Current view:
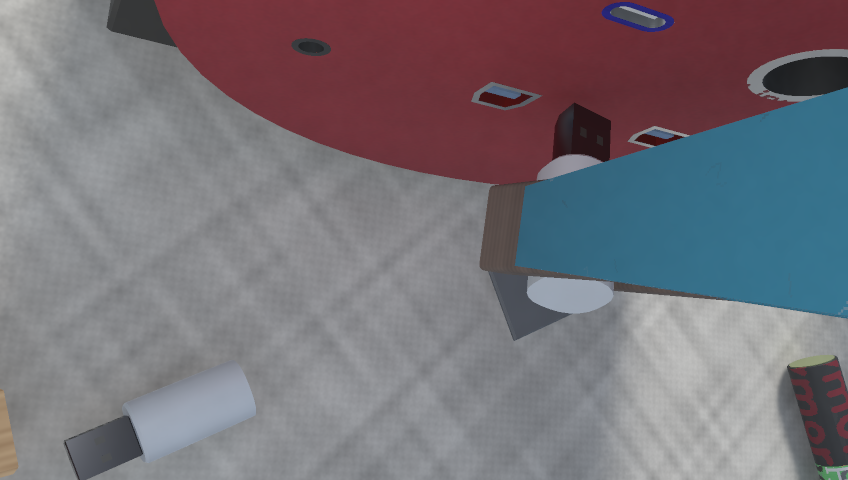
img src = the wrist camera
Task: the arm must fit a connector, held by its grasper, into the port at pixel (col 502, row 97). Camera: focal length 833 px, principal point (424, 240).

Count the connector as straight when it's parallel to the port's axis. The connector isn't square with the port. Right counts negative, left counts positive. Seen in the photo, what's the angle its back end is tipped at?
2°

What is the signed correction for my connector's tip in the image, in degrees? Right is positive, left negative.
-2°

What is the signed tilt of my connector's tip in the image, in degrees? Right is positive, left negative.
2°

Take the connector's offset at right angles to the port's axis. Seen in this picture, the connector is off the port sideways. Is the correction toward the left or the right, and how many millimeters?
Toward the left, 14 mm

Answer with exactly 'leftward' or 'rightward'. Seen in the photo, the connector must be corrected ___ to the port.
leftward

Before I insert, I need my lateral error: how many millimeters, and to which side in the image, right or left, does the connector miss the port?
14 mm, right

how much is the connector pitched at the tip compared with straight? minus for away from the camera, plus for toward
-18°
